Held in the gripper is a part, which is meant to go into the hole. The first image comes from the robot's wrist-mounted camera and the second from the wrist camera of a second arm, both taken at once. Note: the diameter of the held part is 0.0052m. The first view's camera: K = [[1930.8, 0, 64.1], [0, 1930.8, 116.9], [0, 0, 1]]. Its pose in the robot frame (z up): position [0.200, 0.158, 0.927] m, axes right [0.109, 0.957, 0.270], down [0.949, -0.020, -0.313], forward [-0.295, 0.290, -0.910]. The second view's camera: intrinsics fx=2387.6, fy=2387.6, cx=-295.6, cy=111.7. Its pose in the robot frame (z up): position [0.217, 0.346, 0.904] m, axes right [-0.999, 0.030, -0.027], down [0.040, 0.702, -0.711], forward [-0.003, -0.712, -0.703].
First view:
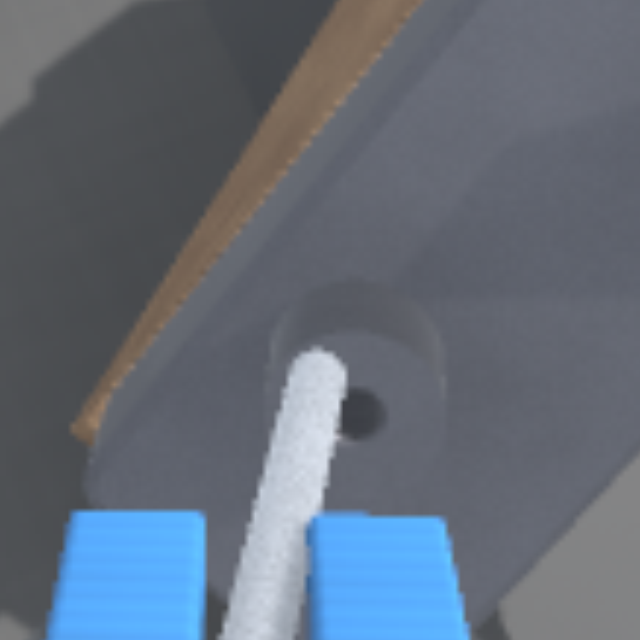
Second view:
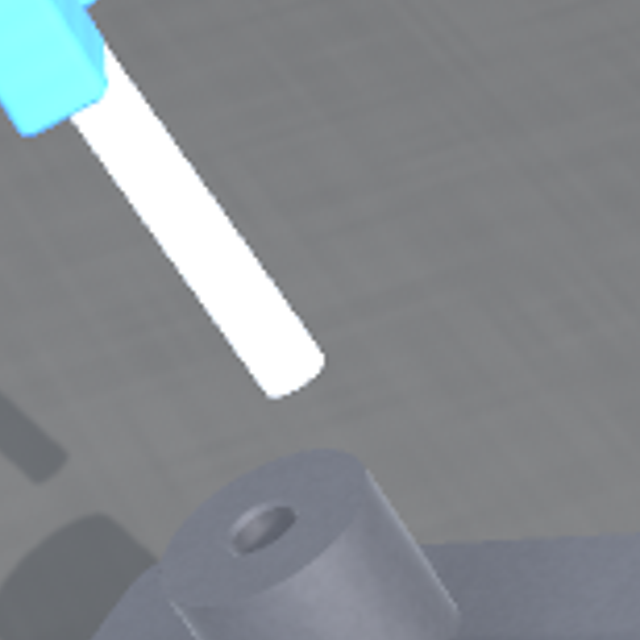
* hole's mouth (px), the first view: (354, 416)
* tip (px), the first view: (318, 375)
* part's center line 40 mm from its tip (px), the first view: (262, 615)
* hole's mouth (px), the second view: (261, 525)
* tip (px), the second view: (295, 375)
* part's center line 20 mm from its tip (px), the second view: (147, 165)
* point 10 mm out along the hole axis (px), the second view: (192, 425)
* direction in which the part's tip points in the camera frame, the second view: [0.59, 0.80, 0.13]
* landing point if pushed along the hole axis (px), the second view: (350, 458)
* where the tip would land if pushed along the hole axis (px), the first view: (320, 340)

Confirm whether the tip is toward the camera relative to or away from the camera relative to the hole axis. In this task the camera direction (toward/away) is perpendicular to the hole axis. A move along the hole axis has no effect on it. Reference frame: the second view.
away

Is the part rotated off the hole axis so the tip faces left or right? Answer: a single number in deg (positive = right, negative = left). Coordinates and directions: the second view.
1

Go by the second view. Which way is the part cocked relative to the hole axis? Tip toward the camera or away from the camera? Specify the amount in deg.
toward, 4°

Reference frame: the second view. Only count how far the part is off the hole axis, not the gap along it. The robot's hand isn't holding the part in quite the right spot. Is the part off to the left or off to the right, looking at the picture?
It's off to the right.

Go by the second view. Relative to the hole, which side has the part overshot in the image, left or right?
Right

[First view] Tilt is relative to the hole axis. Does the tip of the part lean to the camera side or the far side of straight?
It leans to the camera side, by 2°.

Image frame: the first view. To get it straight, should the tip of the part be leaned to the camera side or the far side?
Lean it 2° to the far side.
